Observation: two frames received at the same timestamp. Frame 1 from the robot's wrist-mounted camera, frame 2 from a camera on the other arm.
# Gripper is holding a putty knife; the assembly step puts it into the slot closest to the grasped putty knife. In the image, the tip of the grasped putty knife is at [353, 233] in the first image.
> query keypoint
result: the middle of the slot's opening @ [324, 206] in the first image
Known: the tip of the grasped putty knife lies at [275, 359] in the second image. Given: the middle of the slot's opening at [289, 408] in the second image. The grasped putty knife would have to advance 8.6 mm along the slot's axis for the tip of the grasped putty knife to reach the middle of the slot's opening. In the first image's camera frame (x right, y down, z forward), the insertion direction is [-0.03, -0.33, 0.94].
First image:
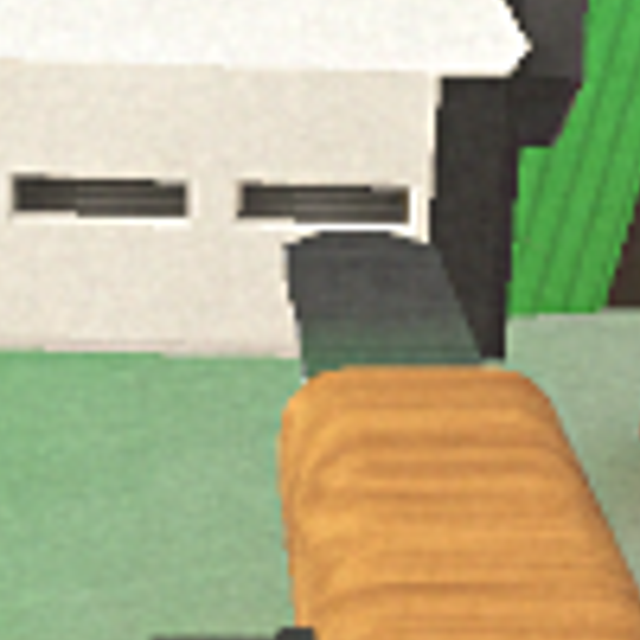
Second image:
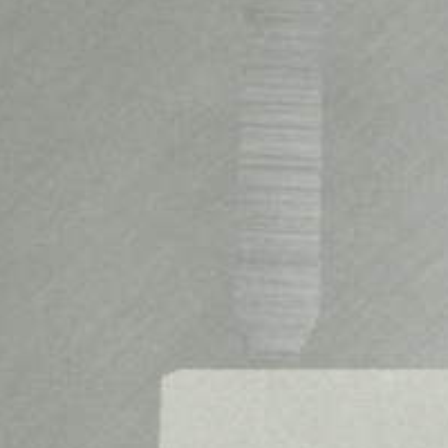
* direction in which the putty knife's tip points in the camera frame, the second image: [-0.03, 0.95, -0.30]

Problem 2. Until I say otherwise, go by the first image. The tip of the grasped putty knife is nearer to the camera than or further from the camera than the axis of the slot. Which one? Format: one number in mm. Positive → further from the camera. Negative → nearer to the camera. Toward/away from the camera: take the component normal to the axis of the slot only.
+0.6

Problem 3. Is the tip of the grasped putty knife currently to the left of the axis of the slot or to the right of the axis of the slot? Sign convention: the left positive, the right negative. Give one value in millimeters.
-2.0

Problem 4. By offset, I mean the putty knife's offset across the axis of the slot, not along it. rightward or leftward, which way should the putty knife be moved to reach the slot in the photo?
leftward
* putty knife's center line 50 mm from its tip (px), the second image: [281, 93]
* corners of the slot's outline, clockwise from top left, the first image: [240, 185], [411, 190], [409, 227], [238, 222]

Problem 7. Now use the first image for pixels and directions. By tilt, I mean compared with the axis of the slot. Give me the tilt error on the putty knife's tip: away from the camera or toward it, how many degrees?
Away from the camera, 6°
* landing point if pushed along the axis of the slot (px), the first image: [346, 206]
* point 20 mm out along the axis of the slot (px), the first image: [341, 272]
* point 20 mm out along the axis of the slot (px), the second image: [287, 298]
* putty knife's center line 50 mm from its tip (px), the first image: [391, 365]
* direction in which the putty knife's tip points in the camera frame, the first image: [-0.01, -0.23, 0.97]
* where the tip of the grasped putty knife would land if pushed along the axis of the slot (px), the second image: [275, 408]
